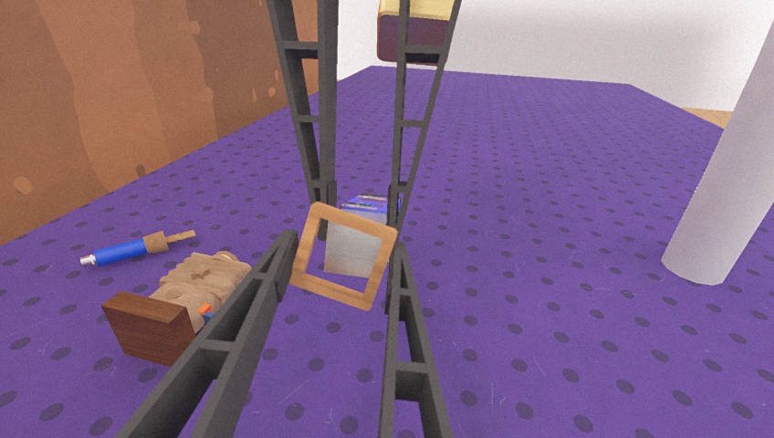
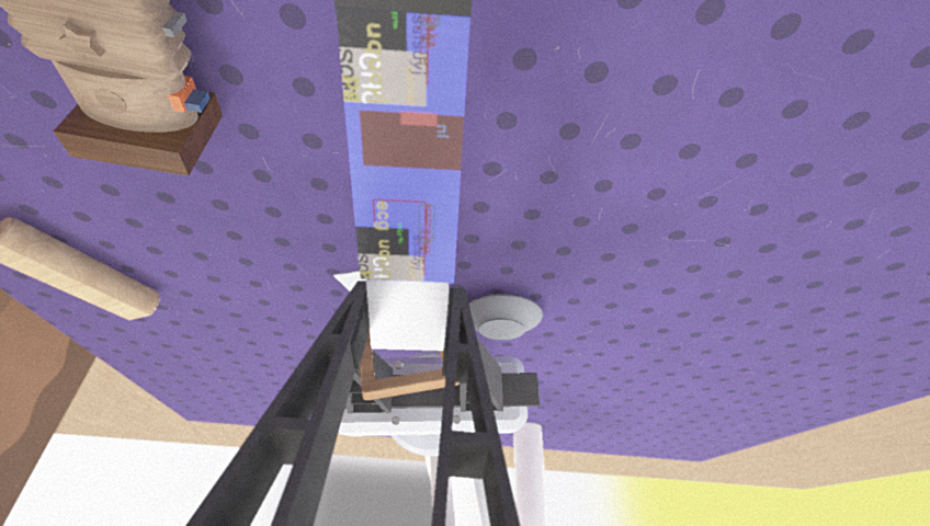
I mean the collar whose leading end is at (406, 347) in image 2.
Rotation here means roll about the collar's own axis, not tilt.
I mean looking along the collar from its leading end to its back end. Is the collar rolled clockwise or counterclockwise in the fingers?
Counterclockwise
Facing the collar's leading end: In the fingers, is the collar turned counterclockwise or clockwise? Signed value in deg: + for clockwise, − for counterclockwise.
-13
